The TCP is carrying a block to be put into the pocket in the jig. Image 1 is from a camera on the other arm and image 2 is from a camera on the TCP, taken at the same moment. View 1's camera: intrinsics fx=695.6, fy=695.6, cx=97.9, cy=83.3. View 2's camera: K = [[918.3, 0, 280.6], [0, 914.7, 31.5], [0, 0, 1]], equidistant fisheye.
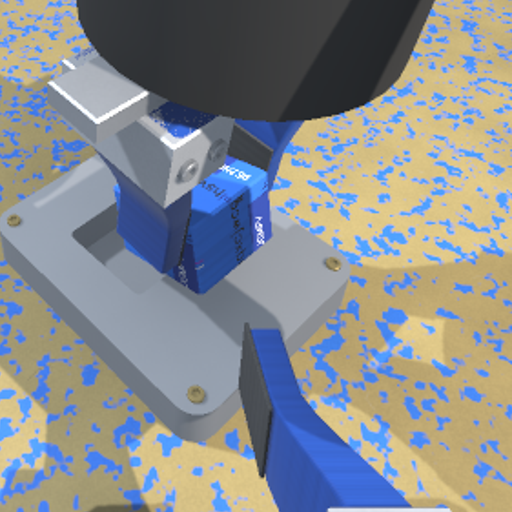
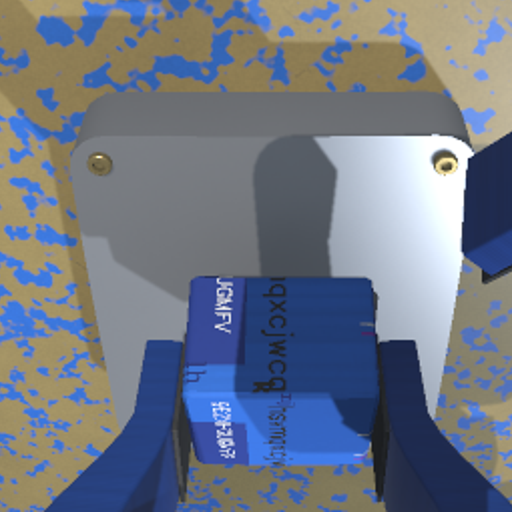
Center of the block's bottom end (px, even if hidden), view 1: (198, 243)
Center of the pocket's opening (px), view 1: (139, 236)
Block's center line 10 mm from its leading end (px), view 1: (193, 214)
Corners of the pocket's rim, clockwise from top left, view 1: (68, 234), (141, 185), (212, 238), (138, 296)
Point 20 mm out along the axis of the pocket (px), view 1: (140, 189)
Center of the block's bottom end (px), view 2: (281, 319)
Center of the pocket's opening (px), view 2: (296, 344)
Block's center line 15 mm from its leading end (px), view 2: (281, 397)
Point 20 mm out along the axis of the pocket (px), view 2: (297, 424)
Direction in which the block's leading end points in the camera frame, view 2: [0.00, -0.67, 0.74]
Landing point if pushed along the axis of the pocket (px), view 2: (281, 272)
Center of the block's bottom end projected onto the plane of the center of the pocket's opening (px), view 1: (195, 270)
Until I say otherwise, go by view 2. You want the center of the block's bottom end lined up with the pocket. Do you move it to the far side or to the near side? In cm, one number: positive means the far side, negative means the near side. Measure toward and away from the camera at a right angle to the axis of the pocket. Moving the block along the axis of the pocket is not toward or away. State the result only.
1.98
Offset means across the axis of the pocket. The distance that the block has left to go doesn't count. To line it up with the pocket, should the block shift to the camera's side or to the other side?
the other side
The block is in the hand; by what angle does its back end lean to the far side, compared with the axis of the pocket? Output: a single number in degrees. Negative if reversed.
13.3
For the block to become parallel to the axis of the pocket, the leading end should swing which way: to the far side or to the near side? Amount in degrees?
Far side, 13.3°
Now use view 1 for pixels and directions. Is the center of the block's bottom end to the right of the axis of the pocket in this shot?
Yes
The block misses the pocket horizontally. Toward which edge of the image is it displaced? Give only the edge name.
right
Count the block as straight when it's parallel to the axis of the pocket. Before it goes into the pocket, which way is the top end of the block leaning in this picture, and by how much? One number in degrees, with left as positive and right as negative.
9.7°
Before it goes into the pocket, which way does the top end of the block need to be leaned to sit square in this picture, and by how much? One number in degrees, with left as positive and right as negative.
-9.7°
